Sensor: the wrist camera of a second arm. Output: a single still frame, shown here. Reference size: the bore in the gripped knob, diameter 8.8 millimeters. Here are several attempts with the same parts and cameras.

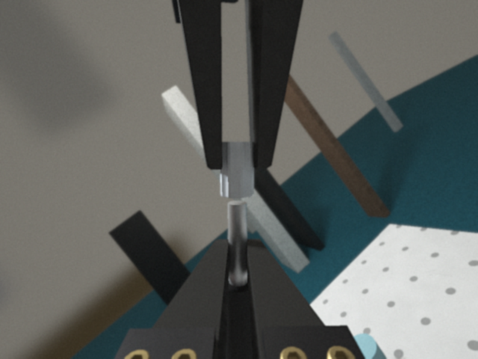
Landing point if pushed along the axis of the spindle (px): [237, 202]

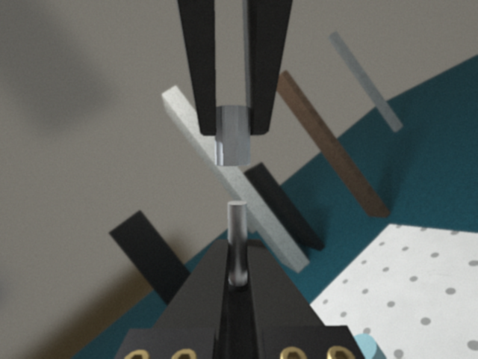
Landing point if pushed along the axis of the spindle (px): [233, 204]

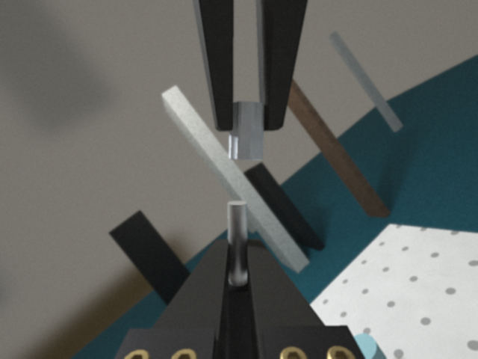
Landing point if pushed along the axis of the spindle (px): [245, 202]

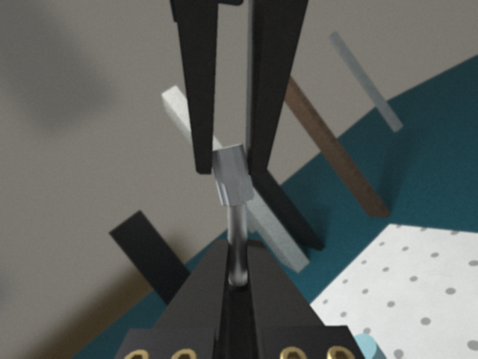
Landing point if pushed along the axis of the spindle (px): [238, 204]

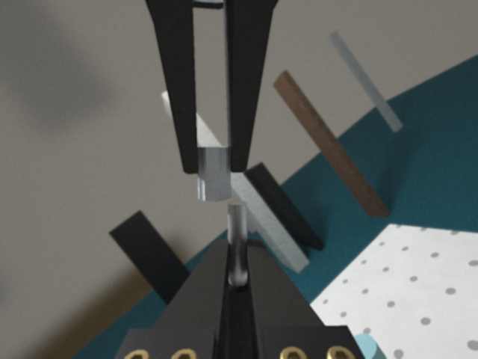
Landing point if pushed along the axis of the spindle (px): [215, 201]

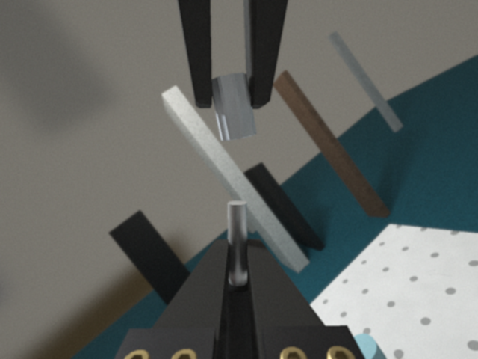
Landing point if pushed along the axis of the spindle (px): [239, 205]

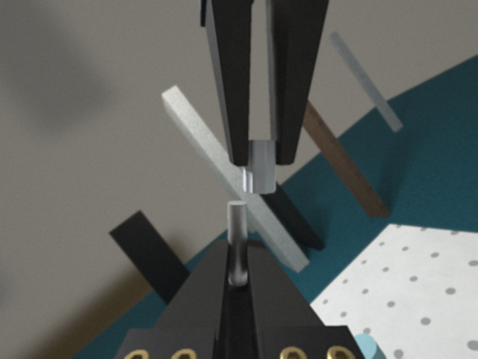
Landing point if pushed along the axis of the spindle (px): [259, 199]

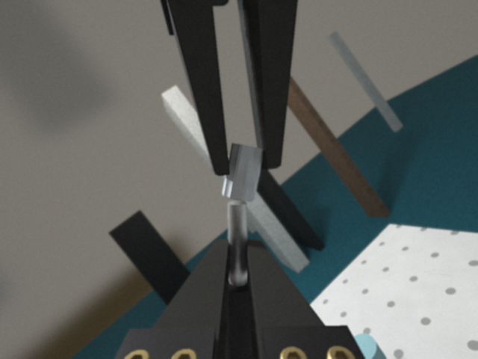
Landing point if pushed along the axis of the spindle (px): [238, 201]
